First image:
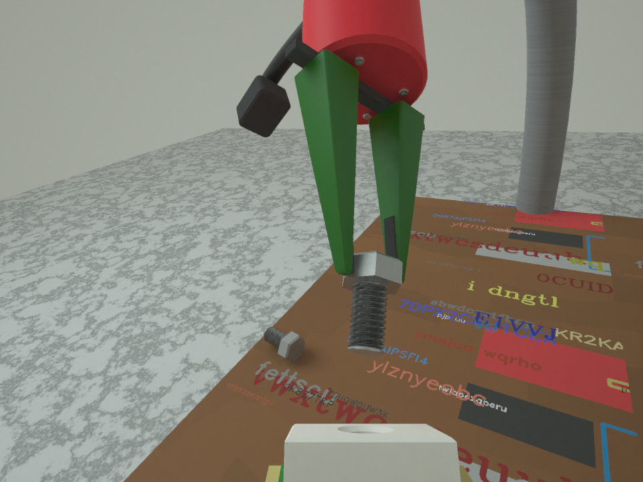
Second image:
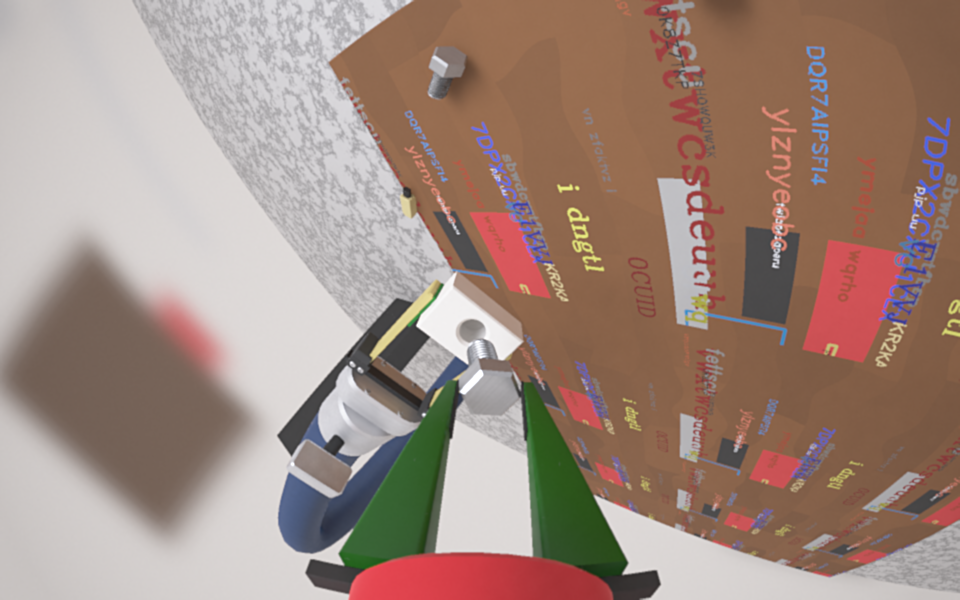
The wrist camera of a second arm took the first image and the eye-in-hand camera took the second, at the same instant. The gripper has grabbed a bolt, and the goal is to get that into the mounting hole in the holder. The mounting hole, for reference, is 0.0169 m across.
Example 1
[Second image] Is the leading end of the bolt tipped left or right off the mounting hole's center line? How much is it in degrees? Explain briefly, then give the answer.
Leading end at (480, 350)
30 mm back along its center line: (488, 382)
If it were straight, that would be at (478, 382)
The difference has a component of 10.4 px right
At about 2.13 px/mm, that's 10.4 / 2.13 = 4.9 mm
Its tail end leans asin(4.9 / 30) = 9° that way, so its leading end points left
Answer: 9 degrees left
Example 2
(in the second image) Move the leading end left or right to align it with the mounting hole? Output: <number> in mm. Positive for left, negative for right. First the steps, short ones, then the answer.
Leading end at (480, 350), mounting hole at (472, 333)
Gap along the axis ≈ 27.8 mm
Pushed straight in, it lands at (482, 327)
Its miss has a component of 9.5 px right
Scale that way ≈ 1.66 px/mm
Offset = 9.5 / 1.66 = 5.7 mm
Answer: +5.7
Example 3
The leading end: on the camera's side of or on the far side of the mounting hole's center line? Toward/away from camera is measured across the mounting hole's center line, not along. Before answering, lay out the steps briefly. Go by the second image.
The second image: leading end at (480, 350), mounting hole at (472, 333)
The first image: leading end at (365, 352), mounting hole at (365, 429)
Let g be the gap along the axis, d the offset away from the second image's camera, and s the offset to the right in the second image
s ≈ 5.7 mm
In the second image it looks 8.9 mm out along the axis: 0.47 g + 0.88 d - 0.02 s = 8.9
In the first image it looks 28.6 mm out along the axis: 0.99 g - 0.1 d + 0.09 s = 28.6
Solving: g = 27.9 mm, d = -4.7 mm
Answer: Camera's side
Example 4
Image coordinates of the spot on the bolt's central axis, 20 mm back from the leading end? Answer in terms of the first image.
(369, 306)
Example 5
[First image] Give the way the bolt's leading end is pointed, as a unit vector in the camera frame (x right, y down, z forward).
[-0.12, 0.90, -0.42]
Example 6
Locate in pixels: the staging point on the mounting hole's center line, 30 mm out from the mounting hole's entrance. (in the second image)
(469, 358)
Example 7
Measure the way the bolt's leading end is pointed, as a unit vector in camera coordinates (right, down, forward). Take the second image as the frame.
[-0.13, -0.38, 0.92]
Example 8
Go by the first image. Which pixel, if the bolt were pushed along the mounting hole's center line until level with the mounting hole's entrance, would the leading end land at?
(368, 426)
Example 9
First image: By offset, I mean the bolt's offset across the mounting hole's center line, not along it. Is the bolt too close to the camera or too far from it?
Too far
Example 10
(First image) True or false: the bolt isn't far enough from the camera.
False
